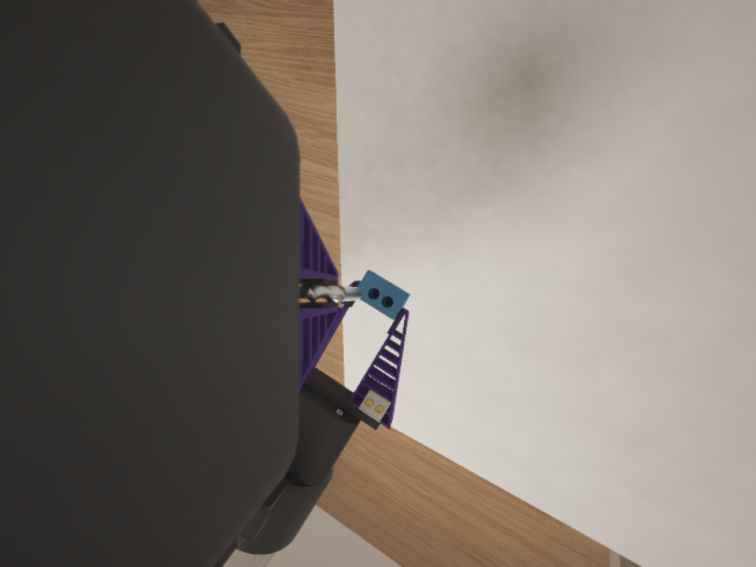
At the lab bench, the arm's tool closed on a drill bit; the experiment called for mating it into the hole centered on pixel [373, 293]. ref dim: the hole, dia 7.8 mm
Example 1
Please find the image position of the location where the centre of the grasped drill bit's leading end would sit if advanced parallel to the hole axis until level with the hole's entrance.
(365, 293)
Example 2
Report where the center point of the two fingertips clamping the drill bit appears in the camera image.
(324, 293)
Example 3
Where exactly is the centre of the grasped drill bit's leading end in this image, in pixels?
(355, 293)
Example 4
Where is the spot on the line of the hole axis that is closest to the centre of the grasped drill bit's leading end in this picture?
(365, 293)
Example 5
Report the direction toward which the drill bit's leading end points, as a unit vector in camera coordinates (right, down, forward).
[0.13, 0.01, 0.99]
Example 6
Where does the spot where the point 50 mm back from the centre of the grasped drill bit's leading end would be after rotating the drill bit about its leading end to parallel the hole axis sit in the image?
(329, 293)
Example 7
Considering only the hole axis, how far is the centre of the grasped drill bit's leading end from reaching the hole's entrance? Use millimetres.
Hard to tell when looking along the axis: probably 17 to 40 mm. A side view would settle it.
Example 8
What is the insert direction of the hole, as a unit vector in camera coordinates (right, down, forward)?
[0.13, 0.01, 0.99]
